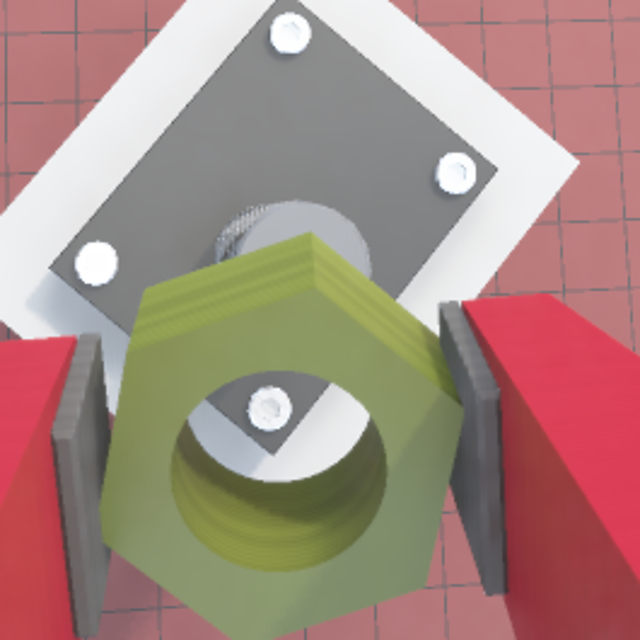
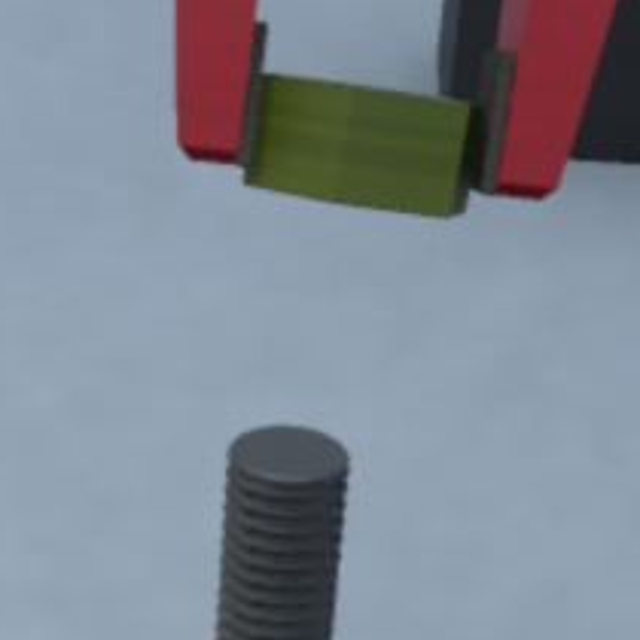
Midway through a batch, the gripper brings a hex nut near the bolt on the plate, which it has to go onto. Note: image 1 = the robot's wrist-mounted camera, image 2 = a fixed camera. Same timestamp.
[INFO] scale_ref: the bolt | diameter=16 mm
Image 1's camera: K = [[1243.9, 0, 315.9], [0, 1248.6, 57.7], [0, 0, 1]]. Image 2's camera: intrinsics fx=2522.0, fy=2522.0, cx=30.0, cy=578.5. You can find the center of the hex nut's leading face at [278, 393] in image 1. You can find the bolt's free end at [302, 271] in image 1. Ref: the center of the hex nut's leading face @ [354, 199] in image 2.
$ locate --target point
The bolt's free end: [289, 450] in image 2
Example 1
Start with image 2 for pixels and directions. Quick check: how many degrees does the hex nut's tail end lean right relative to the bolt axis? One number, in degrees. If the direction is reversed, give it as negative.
4.6
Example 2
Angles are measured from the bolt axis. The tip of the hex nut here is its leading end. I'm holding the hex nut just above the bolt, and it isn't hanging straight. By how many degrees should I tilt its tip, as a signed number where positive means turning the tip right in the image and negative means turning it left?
4.6°
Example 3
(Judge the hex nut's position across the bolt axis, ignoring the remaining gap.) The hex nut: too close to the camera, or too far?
Too far
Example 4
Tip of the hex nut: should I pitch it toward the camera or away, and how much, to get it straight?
Away, 17.3°
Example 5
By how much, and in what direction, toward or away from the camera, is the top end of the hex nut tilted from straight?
17.3° away from the camera
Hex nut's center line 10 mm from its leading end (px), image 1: [279, 449]
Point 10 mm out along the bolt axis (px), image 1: [312, 275]
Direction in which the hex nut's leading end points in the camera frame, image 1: [-0.03, -0.17, 0.98]
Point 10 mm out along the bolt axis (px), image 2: [295, 378]
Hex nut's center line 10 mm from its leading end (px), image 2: [369, 118]
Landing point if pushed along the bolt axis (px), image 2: [333, 423]
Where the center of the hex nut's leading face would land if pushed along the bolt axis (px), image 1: [256, 354]
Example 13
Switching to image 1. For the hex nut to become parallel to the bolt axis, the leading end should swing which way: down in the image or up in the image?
Down
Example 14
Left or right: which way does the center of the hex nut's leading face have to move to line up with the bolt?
Right
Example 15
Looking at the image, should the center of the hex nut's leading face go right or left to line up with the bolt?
Right
